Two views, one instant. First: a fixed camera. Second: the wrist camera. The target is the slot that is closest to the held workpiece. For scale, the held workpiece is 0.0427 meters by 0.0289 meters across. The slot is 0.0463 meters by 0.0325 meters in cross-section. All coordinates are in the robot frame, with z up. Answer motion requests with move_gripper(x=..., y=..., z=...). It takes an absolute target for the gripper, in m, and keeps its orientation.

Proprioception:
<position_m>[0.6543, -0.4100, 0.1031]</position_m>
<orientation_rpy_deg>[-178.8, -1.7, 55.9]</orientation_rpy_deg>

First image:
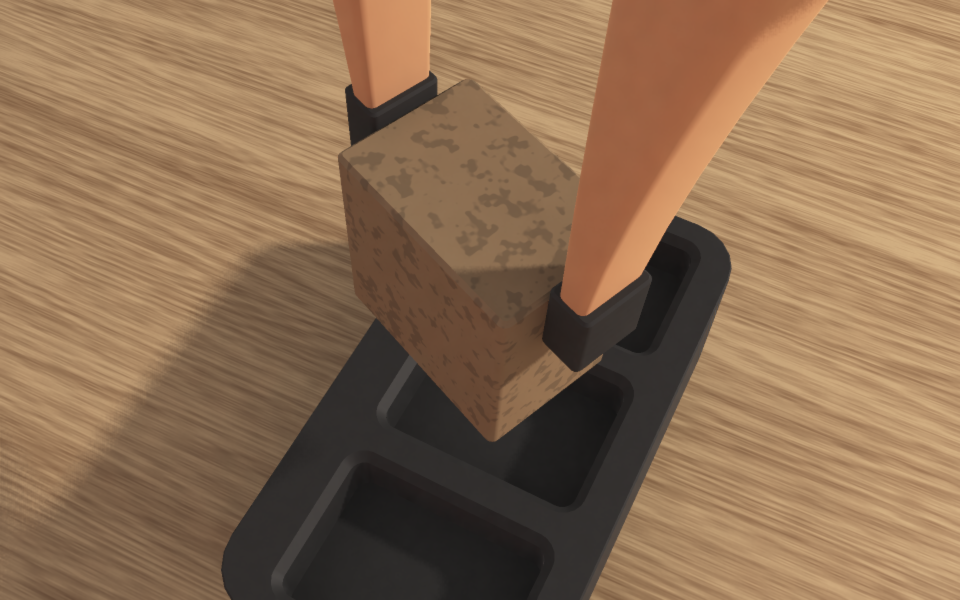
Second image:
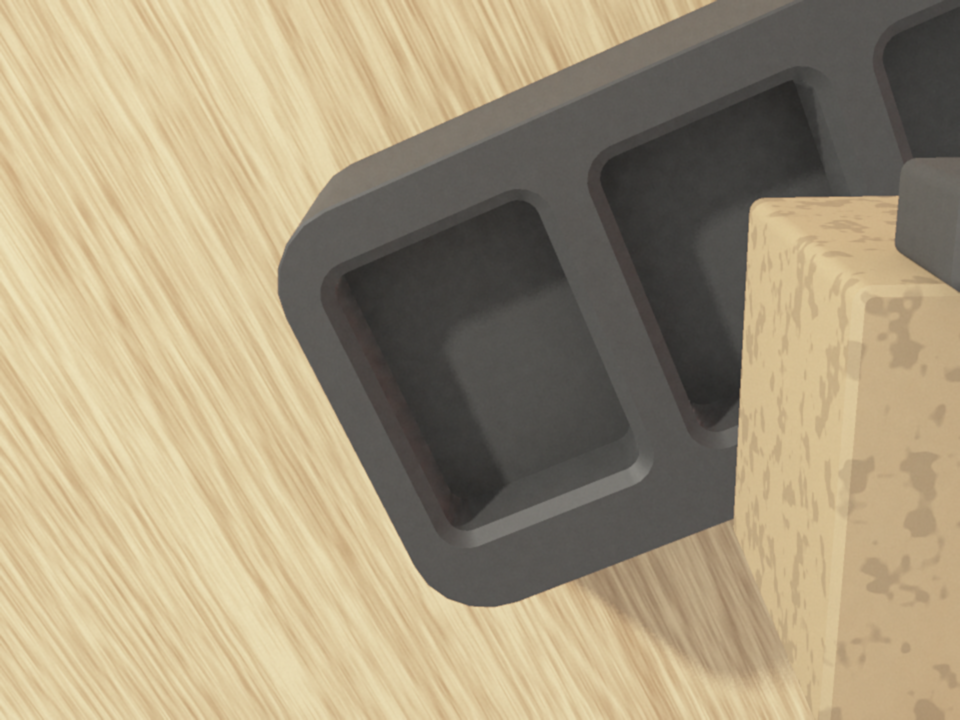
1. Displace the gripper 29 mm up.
move_gripper(x=0.6543, y=-0.4100, z=0.1321)
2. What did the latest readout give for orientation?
[-178.8, -1.7, 55.9]
